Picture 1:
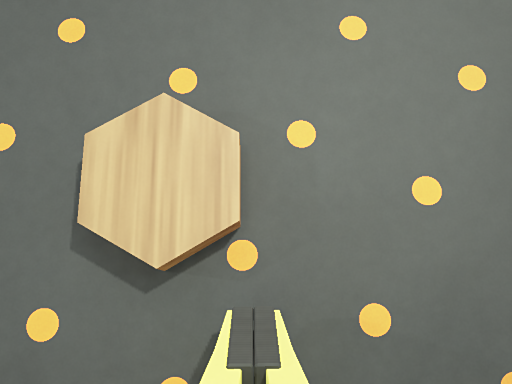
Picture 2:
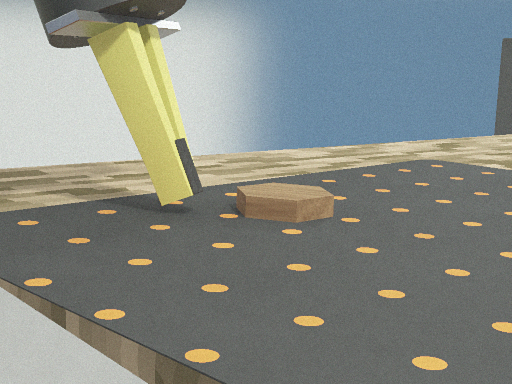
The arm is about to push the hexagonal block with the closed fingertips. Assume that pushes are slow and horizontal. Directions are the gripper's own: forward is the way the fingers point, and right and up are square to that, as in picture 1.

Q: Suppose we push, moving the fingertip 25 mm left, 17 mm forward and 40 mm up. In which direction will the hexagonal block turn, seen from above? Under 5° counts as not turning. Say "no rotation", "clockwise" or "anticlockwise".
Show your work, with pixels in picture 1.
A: The push goes from [253, 341] to [179, 208].
In picture 1, it goes mostly up.
The center of mass is at [164, 181].
The push's line passes through the center of mass.
Pushing up, through the center of mass, slides it with almost no turn.
Answer: no rotation
